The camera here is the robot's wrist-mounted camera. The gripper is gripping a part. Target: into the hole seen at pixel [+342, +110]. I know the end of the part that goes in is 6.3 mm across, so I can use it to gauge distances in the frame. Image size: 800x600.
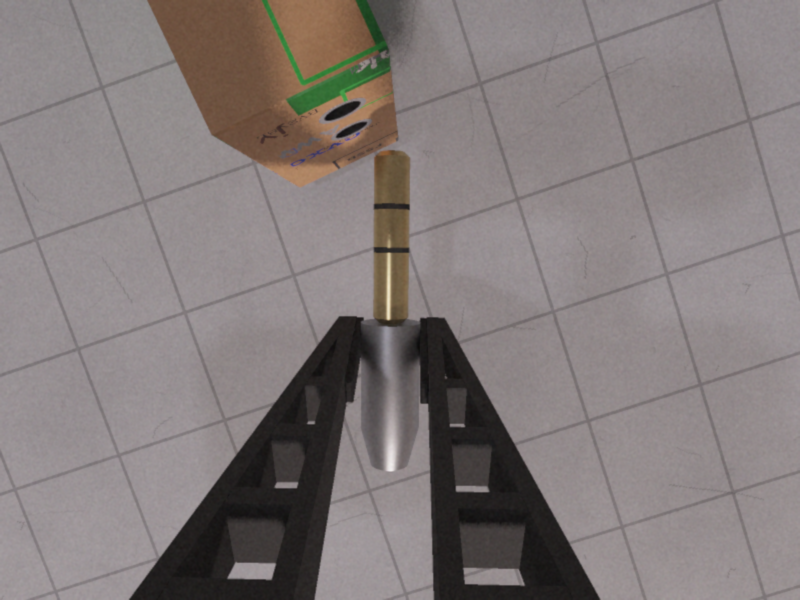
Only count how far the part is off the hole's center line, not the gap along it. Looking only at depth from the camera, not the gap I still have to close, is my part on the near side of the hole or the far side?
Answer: It's on the far side.

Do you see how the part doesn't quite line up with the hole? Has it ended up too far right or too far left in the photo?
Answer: It's ended up too far right.

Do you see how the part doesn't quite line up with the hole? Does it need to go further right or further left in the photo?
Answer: It needs to go further left.

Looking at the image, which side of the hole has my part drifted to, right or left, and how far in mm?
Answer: Right, 5 mm

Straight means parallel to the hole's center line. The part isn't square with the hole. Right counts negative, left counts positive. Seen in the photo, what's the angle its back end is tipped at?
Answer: 26°

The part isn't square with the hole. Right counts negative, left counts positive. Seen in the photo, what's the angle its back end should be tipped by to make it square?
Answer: -26°
